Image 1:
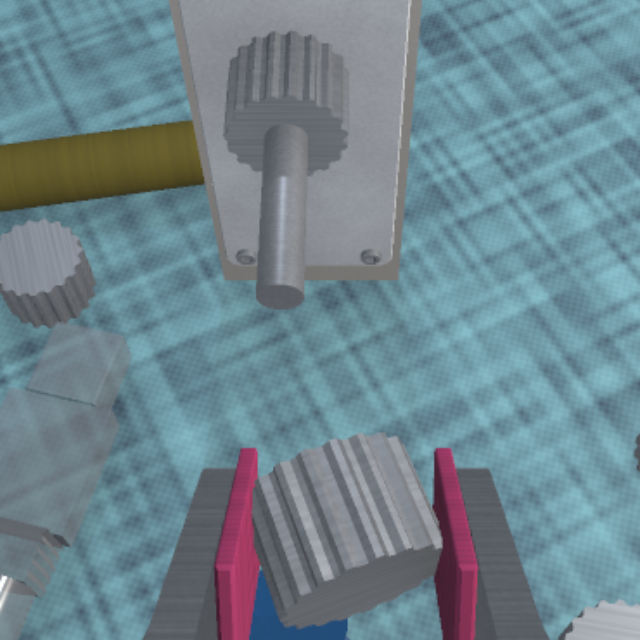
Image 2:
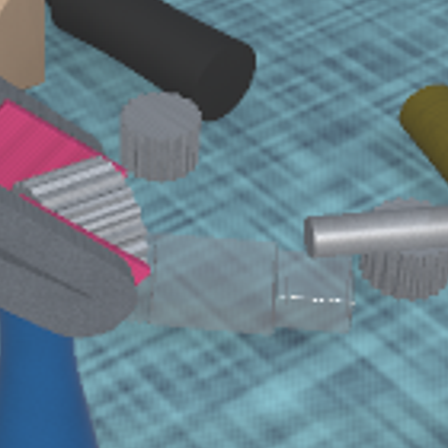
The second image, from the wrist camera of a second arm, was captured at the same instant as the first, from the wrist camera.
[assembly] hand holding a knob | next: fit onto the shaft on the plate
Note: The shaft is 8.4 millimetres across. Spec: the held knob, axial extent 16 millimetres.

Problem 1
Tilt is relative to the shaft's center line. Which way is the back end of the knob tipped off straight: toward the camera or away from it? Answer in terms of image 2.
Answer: The back end is tipped toward the camera.
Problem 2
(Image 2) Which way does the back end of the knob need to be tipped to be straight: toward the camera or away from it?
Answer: The back end needs to be tipped away from the camera.
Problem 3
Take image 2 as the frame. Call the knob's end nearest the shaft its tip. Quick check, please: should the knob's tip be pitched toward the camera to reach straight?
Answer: Yes
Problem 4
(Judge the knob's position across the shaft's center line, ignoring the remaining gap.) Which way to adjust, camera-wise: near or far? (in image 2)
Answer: Far.
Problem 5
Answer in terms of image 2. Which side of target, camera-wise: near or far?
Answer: Near.
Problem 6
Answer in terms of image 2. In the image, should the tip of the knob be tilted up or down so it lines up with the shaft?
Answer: down
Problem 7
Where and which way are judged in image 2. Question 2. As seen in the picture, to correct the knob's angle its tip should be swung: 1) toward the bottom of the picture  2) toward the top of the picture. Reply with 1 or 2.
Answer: 1
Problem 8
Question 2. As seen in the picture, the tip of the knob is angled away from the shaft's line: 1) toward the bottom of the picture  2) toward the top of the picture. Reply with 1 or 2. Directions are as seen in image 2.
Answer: 2
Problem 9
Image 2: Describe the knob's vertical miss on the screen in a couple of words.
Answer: Too far up
